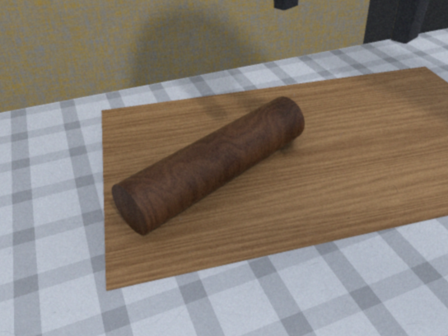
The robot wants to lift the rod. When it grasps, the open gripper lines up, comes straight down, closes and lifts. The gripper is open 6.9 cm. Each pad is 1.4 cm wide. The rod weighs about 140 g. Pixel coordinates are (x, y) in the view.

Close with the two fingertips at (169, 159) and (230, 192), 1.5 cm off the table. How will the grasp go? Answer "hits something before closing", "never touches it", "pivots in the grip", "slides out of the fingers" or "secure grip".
secure grip
